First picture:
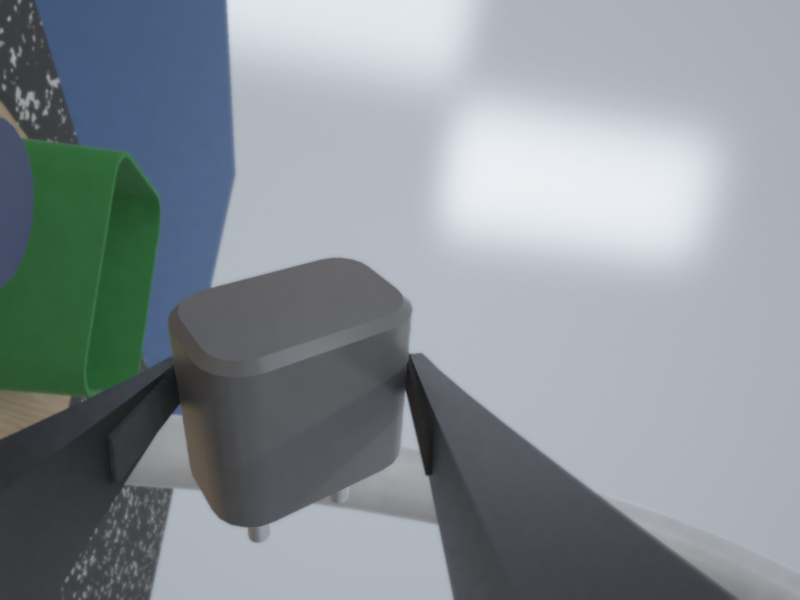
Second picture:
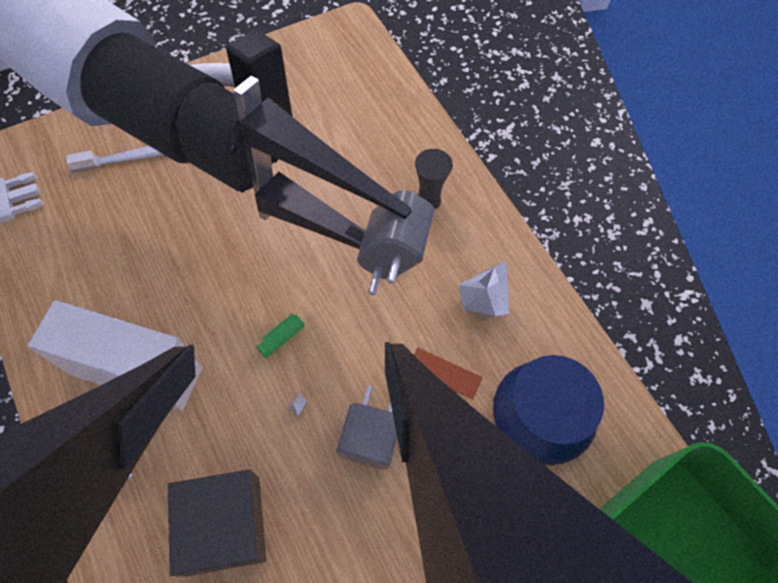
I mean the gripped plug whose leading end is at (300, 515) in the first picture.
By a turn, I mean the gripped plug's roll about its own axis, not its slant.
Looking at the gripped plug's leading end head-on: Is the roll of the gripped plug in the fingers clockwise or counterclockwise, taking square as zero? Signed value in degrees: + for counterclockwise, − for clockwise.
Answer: -32
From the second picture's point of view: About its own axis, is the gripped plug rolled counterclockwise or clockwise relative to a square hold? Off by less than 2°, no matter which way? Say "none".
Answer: Clockwise
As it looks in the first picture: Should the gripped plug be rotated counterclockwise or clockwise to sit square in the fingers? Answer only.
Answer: Clockwise
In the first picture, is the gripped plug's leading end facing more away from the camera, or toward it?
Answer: Away
